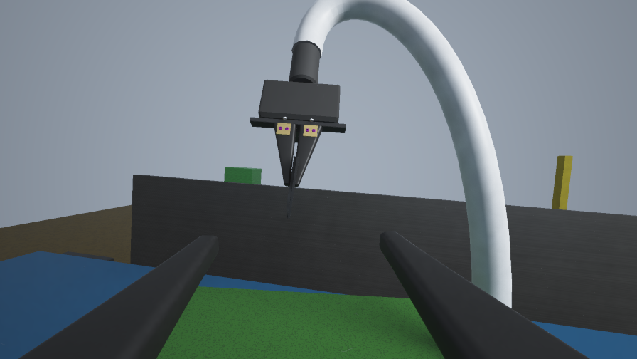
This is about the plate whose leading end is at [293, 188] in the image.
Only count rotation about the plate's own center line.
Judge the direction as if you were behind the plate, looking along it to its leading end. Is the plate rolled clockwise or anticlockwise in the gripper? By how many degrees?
anticlockwise, 5°

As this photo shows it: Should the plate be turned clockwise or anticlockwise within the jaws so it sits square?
anticlockwise

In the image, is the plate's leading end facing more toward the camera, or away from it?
toward

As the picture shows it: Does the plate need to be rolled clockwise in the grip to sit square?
no

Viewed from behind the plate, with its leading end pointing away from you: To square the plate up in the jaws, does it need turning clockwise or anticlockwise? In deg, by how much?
clockwise, 5°
